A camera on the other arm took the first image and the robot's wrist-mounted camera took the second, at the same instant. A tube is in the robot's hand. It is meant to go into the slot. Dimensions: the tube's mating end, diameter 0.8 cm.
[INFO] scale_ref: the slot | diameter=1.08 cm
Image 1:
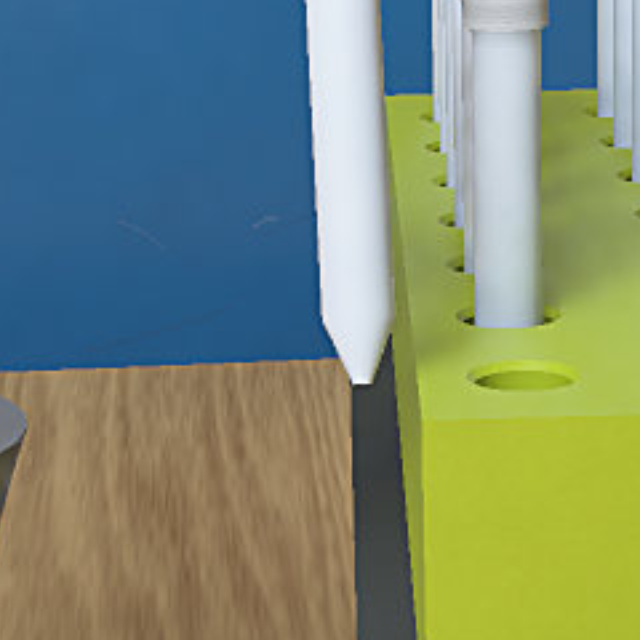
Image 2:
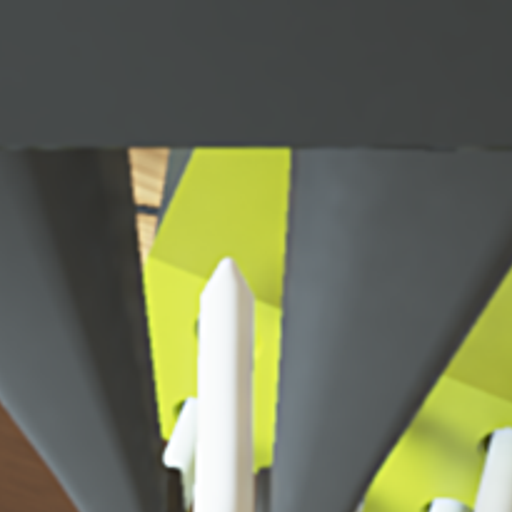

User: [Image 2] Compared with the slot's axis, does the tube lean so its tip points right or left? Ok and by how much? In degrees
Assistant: 17° left

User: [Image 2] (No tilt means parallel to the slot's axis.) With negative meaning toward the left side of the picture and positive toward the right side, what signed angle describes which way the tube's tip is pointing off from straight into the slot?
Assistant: -17°

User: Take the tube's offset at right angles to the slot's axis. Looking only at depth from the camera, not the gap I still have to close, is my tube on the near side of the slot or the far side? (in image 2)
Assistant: It's on the near side.
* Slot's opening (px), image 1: (523, 375)
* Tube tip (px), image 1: (362, 384)
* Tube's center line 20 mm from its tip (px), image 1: (353, 200)
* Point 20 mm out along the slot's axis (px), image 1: (522, 195)
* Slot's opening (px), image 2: (228, 338)
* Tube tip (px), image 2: (228, 263)
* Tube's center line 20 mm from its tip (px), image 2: (227, 371)
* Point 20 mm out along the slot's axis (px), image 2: (191, 430)
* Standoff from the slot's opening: 0.04 cm
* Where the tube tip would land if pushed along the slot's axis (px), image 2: (229, 261)
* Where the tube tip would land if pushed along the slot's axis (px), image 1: (362, 388)

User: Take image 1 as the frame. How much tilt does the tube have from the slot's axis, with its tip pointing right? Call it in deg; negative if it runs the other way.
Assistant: 2

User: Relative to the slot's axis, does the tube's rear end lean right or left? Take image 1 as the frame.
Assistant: Left
